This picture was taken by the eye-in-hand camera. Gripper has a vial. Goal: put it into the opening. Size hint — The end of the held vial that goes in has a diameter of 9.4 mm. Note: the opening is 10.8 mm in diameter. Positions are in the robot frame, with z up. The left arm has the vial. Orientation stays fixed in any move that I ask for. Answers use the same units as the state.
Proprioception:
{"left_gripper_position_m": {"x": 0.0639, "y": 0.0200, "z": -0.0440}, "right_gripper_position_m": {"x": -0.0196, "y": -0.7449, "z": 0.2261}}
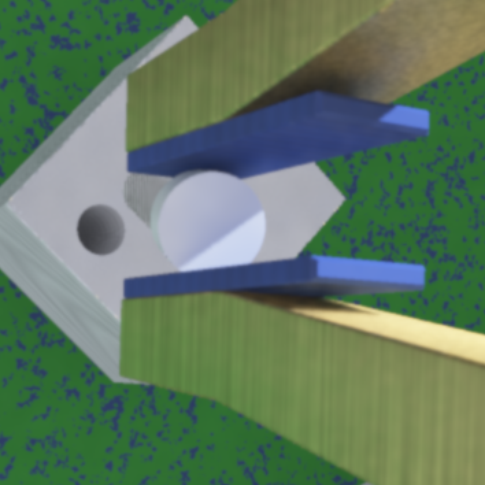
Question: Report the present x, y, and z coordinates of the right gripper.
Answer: {"x": -0.0196, "y": -0.7449, "z": 0.2261}
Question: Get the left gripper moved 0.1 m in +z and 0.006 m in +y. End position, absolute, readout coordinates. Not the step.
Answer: {"x": 0.0639, "y": 0.0260, "z": 0.0560}
